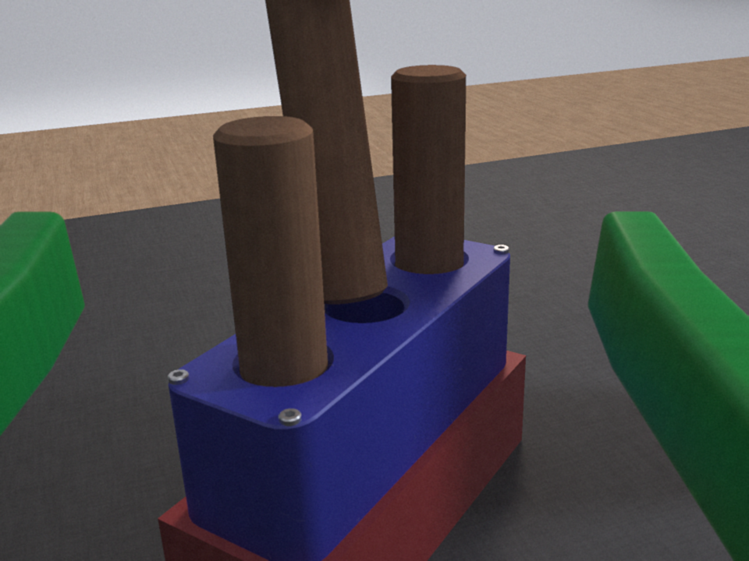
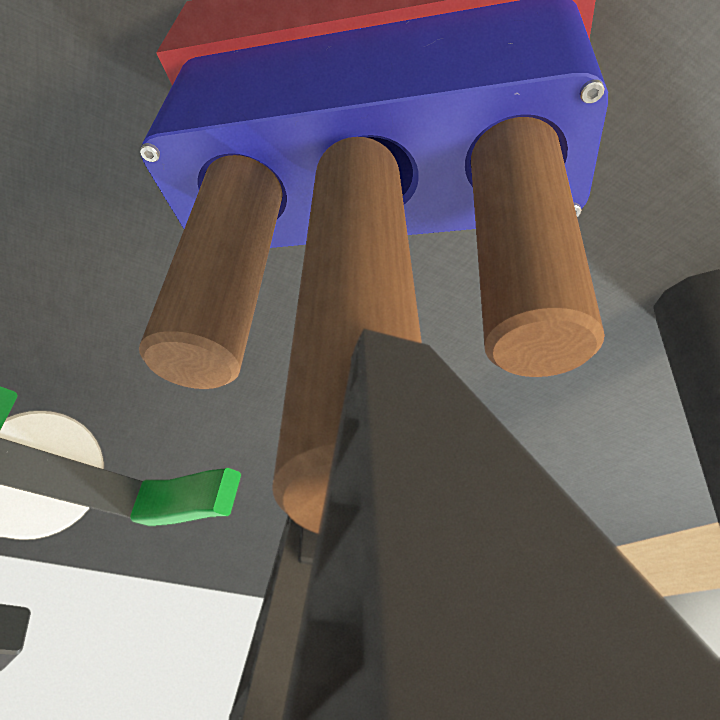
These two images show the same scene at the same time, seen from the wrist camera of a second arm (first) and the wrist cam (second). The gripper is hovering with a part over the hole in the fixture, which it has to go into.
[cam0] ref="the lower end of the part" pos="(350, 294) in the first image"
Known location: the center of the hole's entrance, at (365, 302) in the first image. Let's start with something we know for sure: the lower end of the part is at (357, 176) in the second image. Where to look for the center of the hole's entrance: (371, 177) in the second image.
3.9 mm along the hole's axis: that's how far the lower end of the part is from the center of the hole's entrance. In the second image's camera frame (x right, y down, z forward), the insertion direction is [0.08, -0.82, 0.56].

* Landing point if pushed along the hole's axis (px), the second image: (358, 169)
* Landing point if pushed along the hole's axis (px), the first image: (350, 304)

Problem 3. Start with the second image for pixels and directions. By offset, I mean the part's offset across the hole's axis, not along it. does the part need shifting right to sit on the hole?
yes

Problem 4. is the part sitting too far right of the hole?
no

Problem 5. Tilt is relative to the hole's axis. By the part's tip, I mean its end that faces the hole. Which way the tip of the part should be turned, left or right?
It should be turned to the right.

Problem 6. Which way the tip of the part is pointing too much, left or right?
It points too much to the left.
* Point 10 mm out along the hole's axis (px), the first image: (364, 278)

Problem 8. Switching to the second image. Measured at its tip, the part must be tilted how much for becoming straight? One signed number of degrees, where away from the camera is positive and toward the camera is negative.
-13°

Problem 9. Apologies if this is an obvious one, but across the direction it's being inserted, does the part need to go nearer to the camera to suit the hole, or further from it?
further

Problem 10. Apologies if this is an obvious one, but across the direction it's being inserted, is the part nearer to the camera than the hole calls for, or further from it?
nearer
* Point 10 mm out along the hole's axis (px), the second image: (369, 196)
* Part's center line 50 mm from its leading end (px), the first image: (330, 157)
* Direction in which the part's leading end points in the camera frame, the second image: [0.00, -0.69, 0.73]
